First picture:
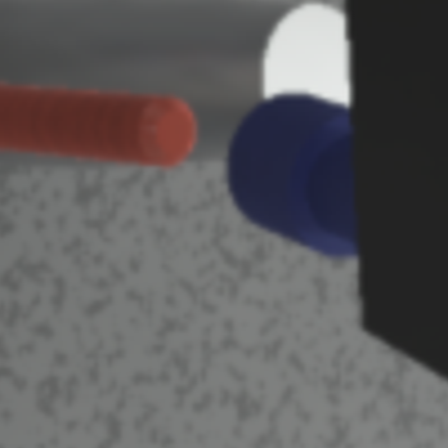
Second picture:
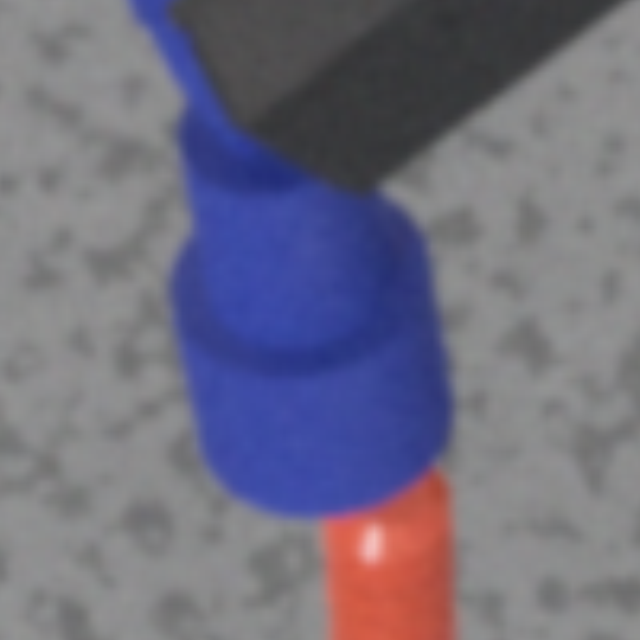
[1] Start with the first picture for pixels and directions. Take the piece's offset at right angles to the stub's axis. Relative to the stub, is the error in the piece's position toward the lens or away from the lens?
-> Away from the lens
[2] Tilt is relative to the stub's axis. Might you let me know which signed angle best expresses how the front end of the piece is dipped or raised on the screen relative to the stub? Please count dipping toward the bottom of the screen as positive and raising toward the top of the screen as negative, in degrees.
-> -8.2°
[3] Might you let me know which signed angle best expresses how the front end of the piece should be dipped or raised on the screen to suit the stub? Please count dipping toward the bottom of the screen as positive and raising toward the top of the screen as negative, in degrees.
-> +8.2°
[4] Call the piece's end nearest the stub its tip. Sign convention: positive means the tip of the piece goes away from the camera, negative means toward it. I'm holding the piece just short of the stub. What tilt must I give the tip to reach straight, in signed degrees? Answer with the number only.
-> -7.9
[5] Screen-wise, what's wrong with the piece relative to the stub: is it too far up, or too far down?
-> It's too far down on the screen.
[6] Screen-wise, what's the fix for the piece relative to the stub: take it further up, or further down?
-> Take it further up on the screen.
